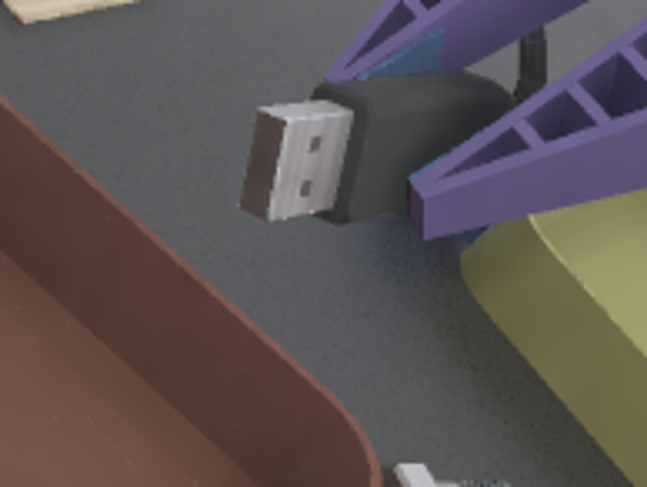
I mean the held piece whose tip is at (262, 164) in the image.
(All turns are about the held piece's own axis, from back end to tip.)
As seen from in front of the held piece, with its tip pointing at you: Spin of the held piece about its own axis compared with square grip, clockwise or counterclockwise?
Counterclockwise
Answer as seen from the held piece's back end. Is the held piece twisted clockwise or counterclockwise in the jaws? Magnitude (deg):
Clockwise, 27.7°
